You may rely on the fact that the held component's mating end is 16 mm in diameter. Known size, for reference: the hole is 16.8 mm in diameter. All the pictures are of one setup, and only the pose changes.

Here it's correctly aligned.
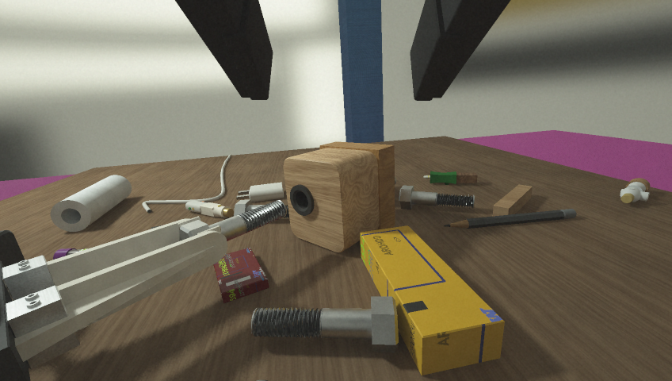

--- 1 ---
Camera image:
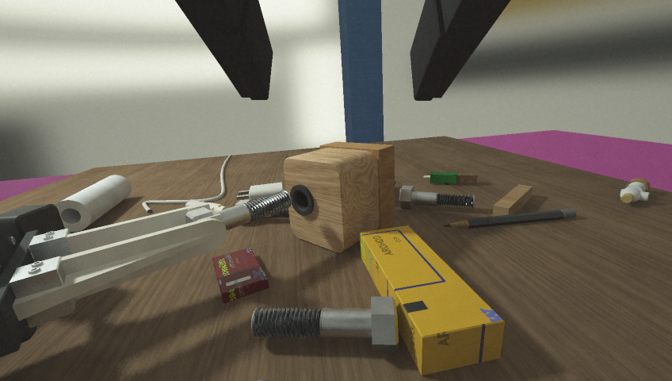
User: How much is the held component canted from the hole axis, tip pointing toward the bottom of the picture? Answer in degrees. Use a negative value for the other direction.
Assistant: +1.5
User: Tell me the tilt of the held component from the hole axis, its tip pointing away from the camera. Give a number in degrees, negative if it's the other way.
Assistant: -4.4
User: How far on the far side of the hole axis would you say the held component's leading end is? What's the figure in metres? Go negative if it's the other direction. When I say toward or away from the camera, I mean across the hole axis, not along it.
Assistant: -0.0024
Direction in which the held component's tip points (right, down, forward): [0.72, -0.26, 0.65]

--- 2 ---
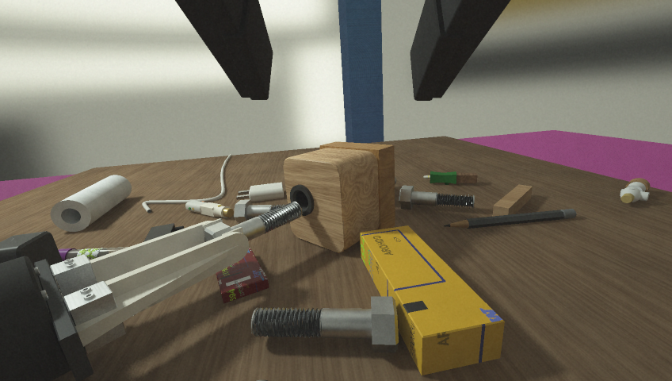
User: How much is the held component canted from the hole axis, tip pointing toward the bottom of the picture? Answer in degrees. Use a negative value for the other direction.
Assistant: -0.5
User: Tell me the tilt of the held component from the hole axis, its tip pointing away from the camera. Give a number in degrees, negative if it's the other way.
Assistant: -3.4
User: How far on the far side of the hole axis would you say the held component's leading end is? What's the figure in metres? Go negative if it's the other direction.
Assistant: +0.0029
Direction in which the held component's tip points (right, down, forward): [0.69, -0.29, 0.66]

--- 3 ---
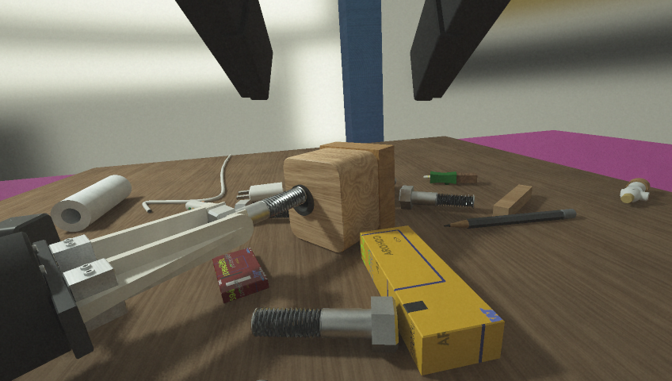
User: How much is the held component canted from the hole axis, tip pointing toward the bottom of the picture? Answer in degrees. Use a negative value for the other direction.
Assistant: -0.8
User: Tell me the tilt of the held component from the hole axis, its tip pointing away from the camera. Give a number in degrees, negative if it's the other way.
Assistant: -2.2
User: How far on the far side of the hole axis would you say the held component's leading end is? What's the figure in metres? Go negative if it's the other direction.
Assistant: -0.0069
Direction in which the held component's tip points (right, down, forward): [0.68, -0.29, 0.67]

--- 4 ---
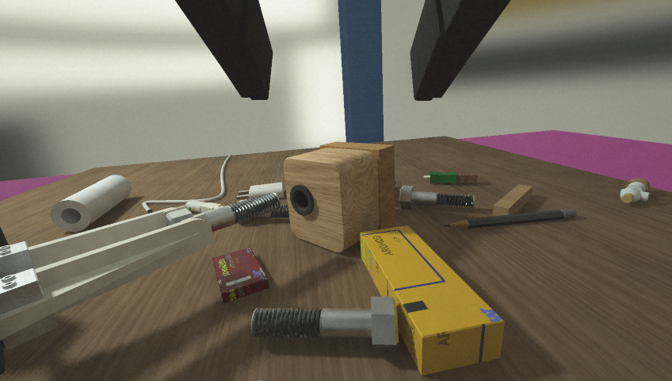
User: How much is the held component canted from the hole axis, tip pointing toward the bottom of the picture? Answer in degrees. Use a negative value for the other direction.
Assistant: +2.8
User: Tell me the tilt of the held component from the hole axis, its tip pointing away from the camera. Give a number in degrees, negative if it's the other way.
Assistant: -6.8
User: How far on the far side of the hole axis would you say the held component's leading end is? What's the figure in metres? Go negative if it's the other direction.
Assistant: -0.0042
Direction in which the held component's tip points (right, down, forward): [0.75, -0.25, 0.61]

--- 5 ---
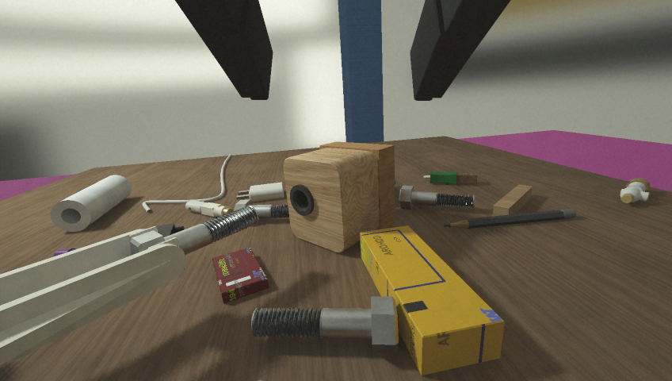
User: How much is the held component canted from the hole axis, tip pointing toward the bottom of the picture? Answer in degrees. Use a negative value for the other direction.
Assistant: -0.9
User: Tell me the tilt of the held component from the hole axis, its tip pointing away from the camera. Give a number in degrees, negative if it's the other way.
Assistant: +2.0
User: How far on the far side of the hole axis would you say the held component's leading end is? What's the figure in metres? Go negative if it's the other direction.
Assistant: -0.0042
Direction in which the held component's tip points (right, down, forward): [0.63, -0.28, 0.73]

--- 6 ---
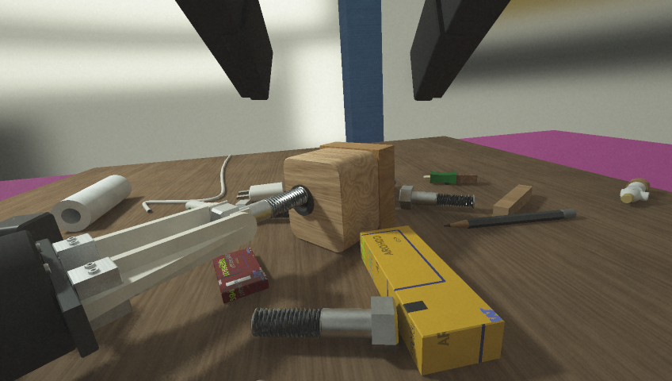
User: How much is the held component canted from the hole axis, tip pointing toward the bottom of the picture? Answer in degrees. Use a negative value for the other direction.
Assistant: 0.0
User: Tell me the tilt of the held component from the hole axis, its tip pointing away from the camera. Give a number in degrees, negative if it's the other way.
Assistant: 0.0
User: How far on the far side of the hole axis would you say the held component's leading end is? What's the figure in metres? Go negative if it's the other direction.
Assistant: -0.0066
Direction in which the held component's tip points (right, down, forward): [0.66, -0.27, 0.70]

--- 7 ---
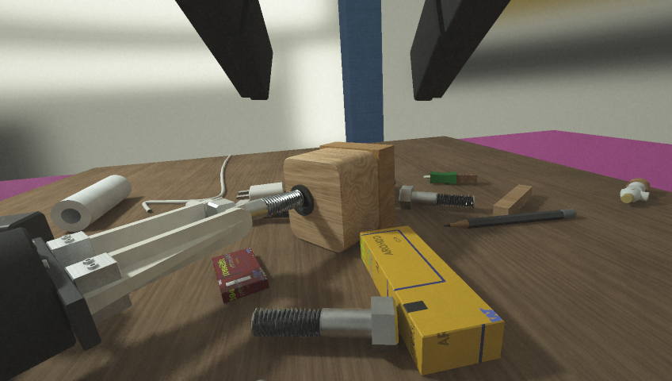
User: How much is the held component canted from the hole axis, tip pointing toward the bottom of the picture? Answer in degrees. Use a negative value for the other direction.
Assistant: +5.0
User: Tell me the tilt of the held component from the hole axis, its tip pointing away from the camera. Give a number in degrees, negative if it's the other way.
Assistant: +1.9
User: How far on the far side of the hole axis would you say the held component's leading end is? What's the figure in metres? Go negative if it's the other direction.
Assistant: -0.0010
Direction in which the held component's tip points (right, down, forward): [0.66, -0.18, 0.73]
